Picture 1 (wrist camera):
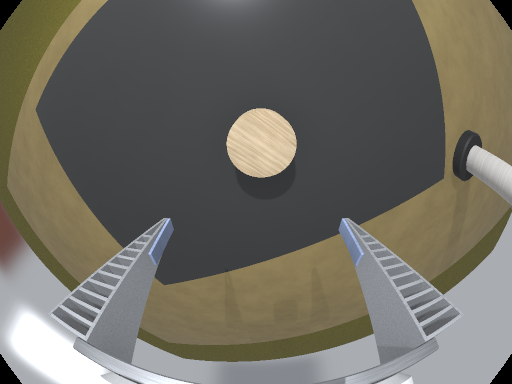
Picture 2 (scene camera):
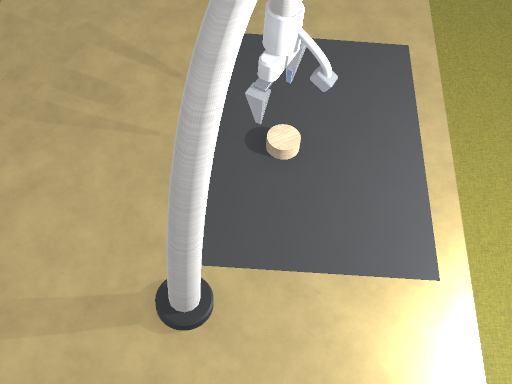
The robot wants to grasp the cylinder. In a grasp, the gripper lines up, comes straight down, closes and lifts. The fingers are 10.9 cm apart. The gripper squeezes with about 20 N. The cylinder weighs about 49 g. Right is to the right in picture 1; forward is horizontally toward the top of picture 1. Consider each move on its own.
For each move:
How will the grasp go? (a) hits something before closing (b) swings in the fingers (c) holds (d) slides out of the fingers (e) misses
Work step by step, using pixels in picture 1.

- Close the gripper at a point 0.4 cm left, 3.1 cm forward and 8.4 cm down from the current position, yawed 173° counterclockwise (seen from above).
Open fingertips: (195, 135) and (308, 148)
Their height above the table: 1.6 cm
Way in: clear.
The fingers overlap it by 1.1 cm from their tips.
Width at the pads: 6.1 cm
Once gripped, the pads press on it head-on.
Weight: about 49 g
Center of mass: (261, 141), 0.1 cm horizontally from the middle of where it's gripped
The pads can hold that.
Answer: c

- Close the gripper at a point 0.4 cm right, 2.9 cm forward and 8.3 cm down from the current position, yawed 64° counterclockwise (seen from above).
Open fingertips: (237, 189) and (287, 90)
Their height above the table: 1.7 cm
Way in: clear.
The fingers overlap it by 1.0 cm from their tips.
Width at the pads: 6.1 cm
Once gripped, the pads press on it head-on.
Weight: about 49 g
Center of mass: (261, 141), 0.1 cm horizontally from the middle of where it's gripped
The pads can hold that.
Answer: c

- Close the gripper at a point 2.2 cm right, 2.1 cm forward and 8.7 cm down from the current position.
Open fingertips: (222, 150) and (331, 152)
Their height above the table: 1.3 cm
Way in: clear.
The fingers overlap it by 1.4 cm from their tips.
Width at the pads: 6.0 cm
Once gripped, the pads press on it about 10° from head-on.
Weight: about 49 g
Center of mass: (261, 141), 0.8 cm horizontally from the middle of where it's gripped
The pads can hold that.
Answer: c

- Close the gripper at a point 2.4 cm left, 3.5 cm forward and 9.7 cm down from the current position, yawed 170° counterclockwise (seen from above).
Open fingertips: (180, 128) and (285, 143)
Their height above the table: 0.4 cm
Way in: a finger hits the cylinder at (291, 145).
Answer: a

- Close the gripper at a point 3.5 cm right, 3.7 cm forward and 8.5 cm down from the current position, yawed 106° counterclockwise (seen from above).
Open fingertips: (279, 78) and (303, 185)
Their height above the table: 1.5 cm
Way in: clear.
The fingers overlap it by 1.2 cm from their tips.
They meet a corner or a slope.
That's too steep for friction to hold.
Answer: d

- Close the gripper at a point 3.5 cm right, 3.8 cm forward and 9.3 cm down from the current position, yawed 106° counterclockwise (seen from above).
Open fingertips: (278, 78) and (302, 180)
Their height above the table: 0.7 cm
Way in: clear.
The fingers overlap it by 2.0 cm from their tips.
They meet a corner or a slope.
That's too steep for friction to hold.
Answer: d

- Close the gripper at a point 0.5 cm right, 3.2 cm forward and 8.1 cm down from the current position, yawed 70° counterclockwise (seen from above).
Open fingertips: (242, 189) and (283, 85)
Their height above the table: 1.9 cm
Way in: clear.
The fingers overlap it by 0.8 cm from their tips.
Width at the pads: 6.1 cm
Once gripped, the pads press on it head-on.
Weight: about 49 g
Center of mass: (261, 141), 0.1 cm horizontally from the middle of where it's gripped
The pads can hold that.
Answer: c

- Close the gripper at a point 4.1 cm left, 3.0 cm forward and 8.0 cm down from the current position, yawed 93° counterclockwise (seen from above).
Open fingertips: (205, 86) and (219, 195)
Their height above the table: 2.0 cm
Way in: clear.
Between the pads: nothing. They close 1.0 cm to the side of it.
Answer: e
